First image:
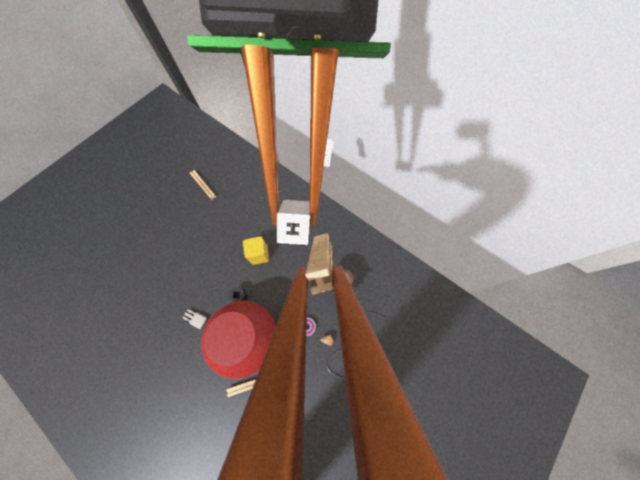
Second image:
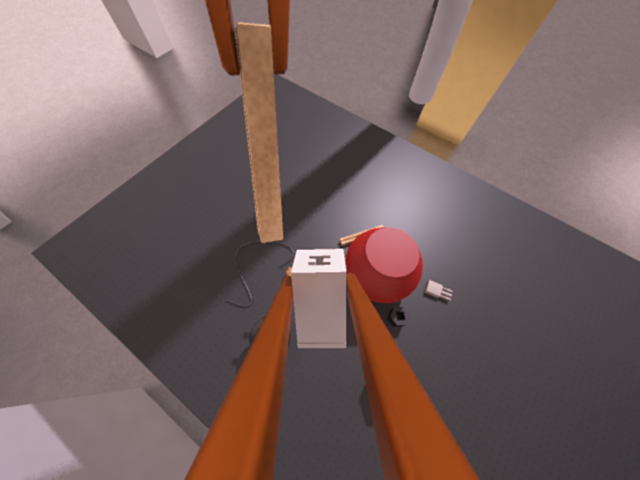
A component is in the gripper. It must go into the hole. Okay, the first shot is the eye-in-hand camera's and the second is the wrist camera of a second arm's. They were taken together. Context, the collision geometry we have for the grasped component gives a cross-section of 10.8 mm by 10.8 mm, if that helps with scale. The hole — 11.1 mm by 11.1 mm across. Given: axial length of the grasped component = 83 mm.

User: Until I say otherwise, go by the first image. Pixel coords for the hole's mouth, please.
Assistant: x=293, y=229

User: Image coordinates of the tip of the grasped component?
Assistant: x=322, y=241

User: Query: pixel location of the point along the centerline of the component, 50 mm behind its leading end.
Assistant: x=321, y=260

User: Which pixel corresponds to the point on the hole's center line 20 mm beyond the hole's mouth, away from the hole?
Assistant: x=291, y=238

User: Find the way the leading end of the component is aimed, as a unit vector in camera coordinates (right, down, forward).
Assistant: [0.03, -0.23, 0.97]

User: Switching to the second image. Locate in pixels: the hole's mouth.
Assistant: x=319, y=259

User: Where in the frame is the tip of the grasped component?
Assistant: x=270, y=236

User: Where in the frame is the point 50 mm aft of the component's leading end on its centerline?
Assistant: x=261, y=130

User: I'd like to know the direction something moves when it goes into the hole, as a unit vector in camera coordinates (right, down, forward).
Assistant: [0.04, 0.93, 0.37]

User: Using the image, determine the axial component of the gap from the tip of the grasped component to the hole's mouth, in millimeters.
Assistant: 11.8 mm

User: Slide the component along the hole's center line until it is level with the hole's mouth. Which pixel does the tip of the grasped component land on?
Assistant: x=272, y=257

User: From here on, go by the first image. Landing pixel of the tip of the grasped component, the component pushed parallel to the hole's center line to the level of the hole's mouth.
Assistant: x=322, y=235

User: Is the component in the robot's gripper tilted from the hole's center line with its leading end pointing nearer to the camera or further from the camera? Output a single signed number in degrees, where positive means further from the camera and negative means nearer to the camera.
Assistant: 9.0

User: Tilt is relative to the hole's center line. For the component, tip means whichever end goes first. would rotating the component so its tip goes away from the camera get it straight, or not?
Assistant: no

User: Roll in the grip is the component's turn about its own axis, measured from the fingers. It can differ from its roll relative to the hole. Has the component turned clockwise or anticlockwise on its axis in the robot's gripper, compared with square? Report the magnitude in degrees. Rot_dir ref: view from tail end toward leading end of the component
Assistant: anticlockwise, 13.9 degrees

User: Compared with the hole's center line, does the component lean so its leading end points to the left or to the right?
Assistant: right

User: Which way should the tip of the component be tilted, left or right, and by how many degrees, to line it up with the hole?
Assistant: Left, 3.7 degrees

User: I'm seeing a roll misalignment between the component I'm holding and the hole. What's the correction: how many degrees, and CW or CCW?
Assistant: 20.9° CW

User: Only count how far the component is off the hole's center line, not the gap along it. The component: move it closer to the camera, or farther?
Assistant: Closer

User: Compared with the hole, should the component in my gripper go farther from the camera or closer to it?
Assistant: It should go closer to the camera.

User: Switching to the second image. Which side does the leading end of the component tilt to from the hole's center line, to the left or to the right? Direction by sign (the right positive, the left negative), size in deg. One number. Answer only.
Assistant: -2.4

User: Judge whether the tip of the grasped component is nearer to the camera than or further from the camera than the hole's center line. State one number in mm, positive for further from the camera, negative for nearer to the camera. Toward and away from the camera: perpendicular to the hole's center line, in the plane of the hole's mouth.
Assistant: 7.8

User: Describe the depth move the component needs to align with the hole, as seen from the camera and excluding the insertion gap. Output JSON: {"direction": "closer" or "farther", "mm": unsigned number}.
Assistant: {"direction": "closer", "mm": 7.8}
